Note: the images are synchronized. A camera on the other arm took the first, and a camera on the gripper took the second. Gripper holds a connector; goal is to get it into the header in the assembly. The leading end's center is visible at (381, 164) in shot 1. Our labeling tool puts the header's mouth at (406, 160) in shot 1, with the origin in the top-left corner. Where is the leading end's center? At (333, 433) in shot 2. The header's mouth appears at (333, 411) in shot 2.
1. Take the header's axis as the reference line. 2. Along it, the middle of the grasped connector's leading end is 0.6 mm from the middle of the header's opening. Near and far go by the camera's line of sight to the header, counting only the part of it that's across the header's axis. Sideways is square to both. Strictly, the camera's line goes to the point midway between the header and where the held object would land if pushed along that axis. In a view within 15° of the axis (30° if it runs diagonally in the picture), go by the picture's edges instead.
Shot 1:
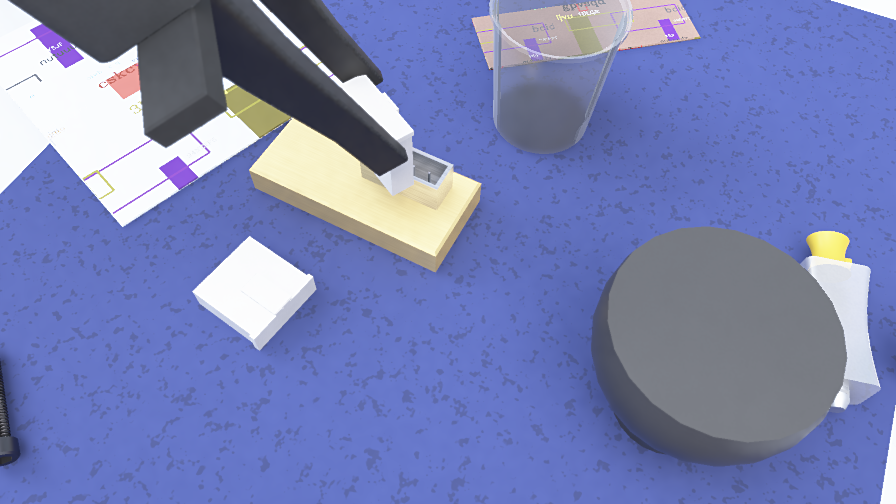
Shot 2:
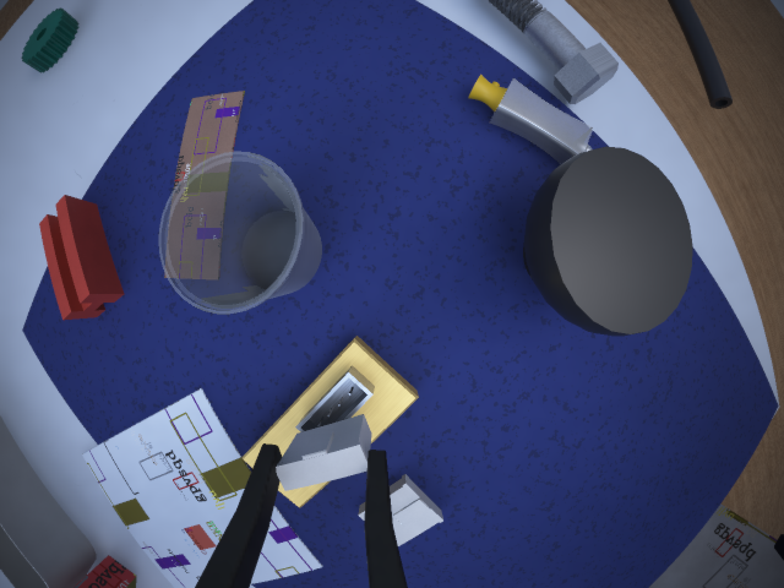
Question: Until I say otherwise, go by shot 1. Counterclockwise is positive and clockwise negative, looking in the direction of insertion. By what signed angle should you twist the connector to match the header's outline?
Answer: +27.4°
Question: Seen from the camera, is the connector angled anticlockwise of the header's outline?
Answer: No
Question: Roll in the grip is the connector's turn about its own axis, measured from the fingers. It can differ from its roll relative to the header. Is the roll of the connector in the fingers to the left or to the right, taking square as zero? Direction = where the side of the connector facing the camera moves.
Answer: Right
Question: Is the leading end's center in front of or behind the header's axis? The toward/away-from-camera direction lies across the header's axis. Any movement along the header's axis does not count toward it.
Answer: In front
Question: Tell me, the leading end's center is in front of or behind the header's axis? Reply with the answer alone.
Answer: In front
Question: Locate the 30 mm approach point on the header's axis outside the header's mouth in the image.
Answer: (403, 99)
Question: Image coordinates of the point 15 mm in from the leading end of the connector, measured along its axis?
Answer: (378, 135)
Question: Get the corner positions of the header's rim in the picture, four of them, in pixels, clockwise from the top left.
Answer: (378, 135), (448, 166), (435, 185), (364, 154)
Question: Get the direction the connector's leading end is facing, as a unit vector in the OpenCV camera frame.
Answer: [-0.02, 0.51, 0.86]
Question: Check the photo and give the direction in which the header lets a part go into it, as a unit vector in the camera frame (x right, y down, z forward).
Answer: [-0.02, 0.52, 0.86]
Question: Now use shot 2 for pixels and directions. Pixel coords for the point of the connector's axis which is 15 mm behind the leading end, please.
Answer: (327, 450)
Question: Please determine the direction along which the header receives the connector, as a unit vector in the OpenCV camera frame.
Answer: [0.00, 0.00, 1.00]
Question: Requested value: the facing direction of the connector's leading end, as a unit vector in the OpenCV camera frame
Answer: [-0.01, -0.01, 1.00]
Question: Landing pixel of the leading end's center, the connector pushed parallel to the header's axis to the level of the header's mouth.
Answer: (334, 433)
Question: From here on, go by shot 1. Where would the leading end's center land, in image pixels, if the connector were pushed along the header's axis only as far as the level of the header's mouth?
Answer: (381, 165)
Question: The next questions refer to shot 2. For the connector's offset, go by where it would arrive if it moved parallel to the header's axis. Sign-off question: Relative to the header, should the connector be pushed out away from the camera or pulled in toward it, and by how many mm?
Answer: In toward the camera, 7.8 mm
